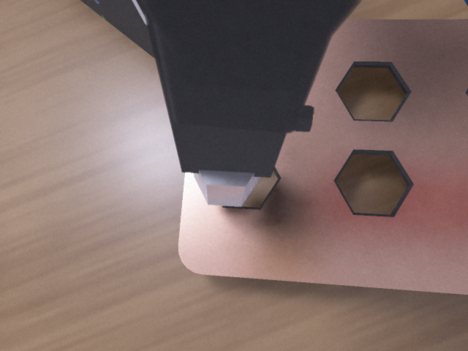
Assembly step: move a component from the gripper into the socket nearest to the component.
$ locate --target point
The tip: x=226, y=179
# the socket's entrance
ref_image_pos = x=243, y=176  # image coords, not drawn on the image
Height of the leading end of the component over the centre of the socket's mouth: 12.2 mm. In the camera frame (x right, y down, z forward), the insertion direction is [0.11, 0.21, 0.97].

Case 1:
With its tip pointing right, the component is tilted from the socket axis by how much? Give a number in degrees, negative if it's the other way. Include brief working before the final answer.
Tip at x=226, y=179
30 mm back along its center line: x=228, y=143
If it were straight, that would be at x=212, y=158
The difference has a component of 15.1 px right
At about 3.55 px/mm, that's 15.1 / 3.55 = 4.3 mm
Its rear end leans asin(4.3 / 30) = 8° that way, so its tip points left
So: -8
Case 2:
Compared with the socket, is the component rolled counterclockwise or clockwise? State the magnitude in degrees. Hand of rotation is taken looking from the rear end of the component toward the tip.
counterclockwise, 2 degrees
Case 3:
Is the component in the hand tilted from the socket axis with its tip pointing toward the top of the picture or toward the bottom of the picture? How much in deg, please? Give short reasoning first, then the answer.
Tip at x=226, y=179
30 mm back along its center line: x=228, y=143
If it were straight, that would be at x=212, y=158
The difference has a component of 15.4 px toward the top of the picture
At about 3.45 px/mm, that's 15.4 / 3.45 = 4.5 mm
Its rear end leans asin(4.5 / 30) = 9° that way, so its tip points toward the bottom of the picture
So: down, 9 degrees
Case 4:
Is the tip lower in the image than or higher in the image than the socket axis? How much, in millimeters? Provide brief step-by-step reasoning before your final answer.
Tip at x=226, y=179, socket at x=243, y=176
Gap along the axis ≈ 12.2 mm
Pushed straight in, it lands at x=230, y=186
Its miss has a component of 9.5 px toward the bottom of the picture
Scale that way ≈ 2.56 px/mm
Offset = 9.5 / 2.56 = 3.7 mm
So: lower, 3.7 mm
